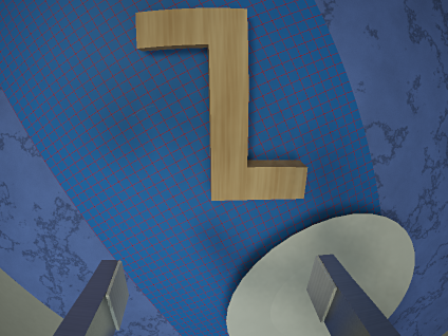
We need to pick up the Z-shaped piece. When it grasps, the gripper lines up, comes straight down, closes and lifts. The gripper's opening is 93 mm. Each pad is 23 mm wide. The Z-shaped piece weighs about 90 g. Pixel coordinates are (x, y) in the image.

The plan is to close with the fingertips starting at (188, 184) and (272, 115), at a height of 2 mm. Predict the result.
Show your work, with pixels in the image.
Way in: clear.
The fingers overlap it by 18 mm from their tips.
Width at the pads: 53 mm
Once gripped, the pads press on it head-on.
Weight: about 90 g
Center of mass: (228, 106), 40 mm horizontally from the middle of where it's gripped
The pads can hold that.
Answer: It's held firmly, and lifts cleanly.
